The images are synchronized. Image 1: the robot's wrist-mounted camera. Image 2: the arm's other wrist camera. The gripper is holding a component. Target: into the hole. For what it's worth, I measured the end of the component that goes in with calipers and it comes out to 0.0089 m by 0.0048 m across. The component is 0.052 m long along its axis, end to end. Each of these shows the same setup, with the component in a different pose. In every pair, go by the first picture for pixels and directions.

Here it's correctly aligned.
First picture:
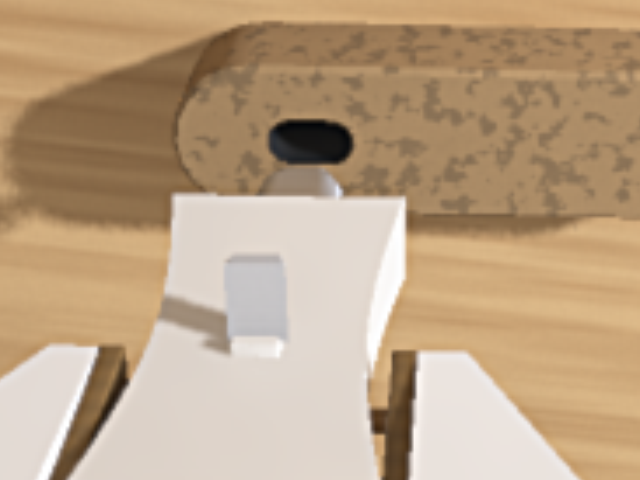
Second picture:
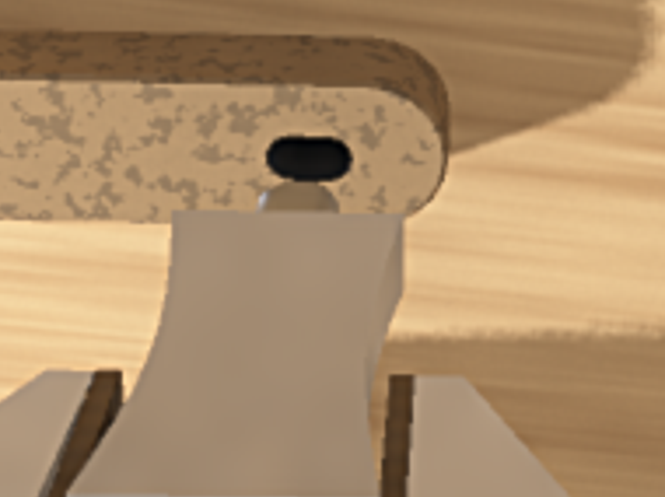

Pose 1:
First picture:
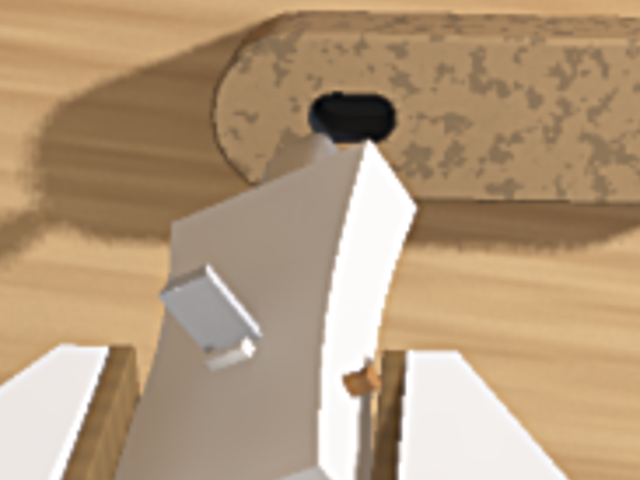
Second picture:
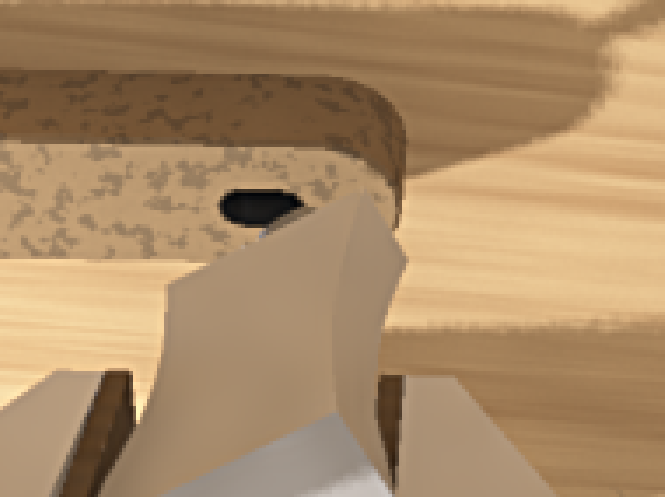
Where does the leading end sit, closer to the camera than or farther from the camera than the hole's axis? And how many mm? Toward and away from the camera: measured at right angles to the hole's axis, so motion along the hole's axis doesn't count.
Farther, 3.5 mm

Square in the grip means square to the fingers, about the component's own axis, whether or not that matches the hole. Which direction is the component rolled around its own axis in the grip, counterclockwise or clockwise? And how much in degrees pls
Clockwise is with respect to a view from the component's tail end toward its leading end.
Counterclockwise, 29 deg

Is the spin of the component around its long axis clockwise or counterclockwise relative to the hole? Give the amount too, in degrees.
Counterclockwise, 29 deg

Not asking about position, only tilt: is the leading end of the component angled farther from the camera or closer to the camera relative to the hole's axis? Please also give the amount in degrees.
Closer, 18 deg

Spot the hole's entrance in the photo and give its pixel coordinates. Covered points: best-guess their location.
(352, 118)

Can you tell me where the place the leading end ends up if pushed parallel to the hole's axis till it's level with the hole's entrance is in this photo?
(311, 136)
